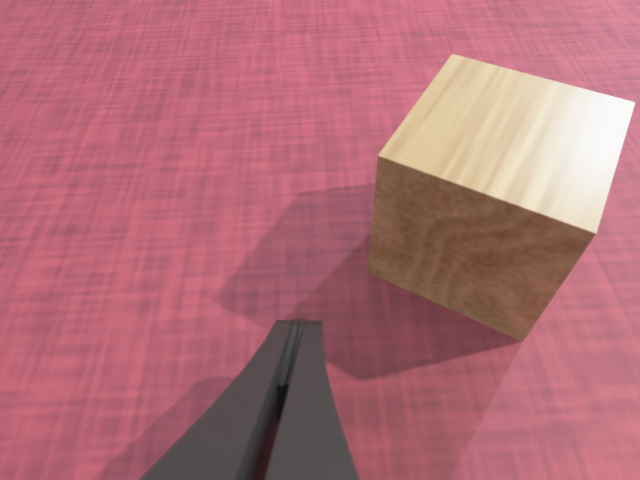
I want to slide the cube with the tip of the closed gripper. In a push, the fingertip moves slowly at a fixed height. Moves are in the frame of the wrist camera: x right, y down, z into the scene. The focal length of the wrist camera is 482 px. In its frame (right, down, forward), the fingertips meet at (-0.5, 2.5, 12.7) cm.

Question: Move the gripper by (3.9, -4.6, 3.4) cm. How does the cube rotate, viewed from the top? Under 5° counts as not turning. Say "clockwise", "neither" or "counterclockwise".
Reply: clockwise

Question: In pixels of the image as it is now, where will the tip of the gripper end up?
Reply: (422, 177)

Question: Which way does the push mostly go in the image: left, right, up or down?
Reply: up

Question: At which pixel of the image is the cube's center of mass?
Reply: (487, 196)
